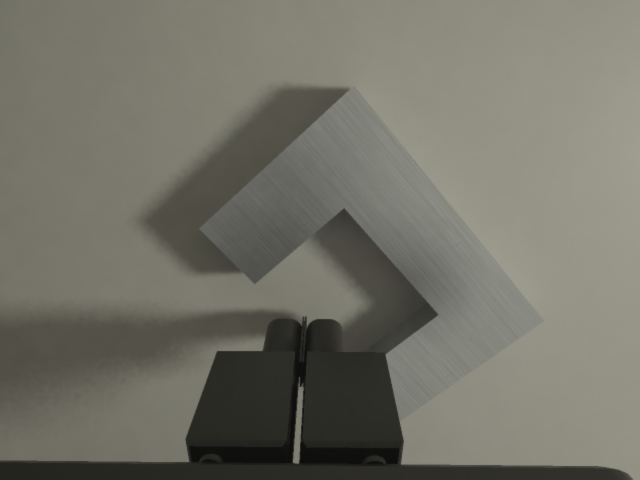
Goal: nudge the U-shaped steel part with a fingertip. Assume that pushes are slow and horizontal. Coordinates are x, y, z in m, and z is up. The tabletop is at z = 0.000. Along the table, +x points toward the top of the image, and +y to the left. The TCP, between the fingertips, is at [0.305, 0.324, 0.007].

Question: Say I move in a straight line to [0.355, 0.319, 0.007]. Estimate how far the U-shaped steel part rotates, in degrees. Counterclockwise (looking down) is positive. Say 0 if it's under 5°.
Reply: -23

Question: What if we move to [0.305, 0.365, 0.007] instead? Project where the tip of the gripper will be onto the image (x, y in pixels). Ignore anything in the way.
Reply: [191, 327]
